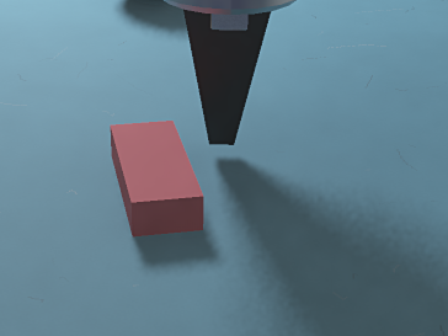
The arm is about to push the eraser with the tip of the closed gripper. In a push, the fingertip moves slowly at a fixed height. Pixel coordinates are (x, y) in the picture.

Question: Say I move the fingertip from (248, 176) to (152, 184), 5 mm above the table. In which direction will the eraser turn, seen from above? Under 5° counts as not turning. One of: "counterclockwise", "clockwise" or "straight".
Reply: clockwise
